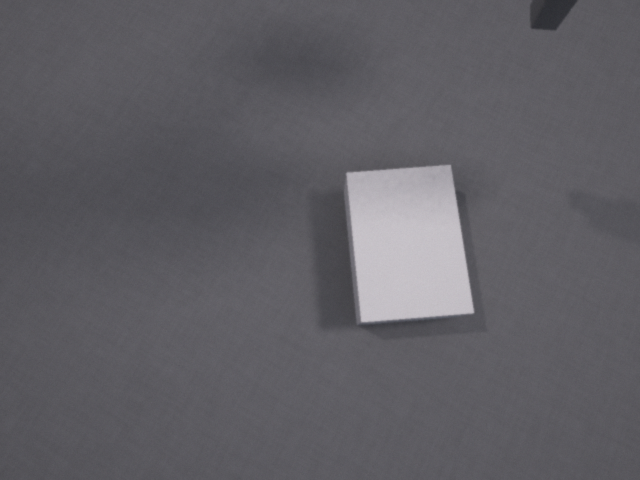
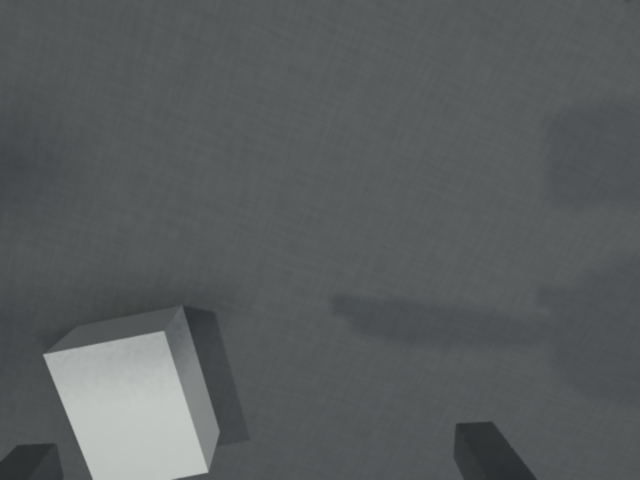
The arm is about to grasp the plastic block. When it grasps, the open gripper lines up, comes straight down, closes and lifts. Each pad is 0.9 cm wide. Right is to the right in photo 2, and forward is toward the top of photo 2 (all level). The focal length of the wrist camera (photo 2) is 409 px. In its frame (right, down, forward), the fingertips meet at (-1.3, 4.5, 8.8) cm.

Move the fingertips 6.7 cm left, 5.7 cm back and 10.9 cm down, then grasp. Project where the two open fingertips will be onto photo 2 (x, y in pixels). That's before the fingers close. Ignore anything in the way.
(65, 394) and (235, 387)

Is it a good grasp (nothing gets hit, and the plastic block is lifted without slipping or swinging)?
Yes
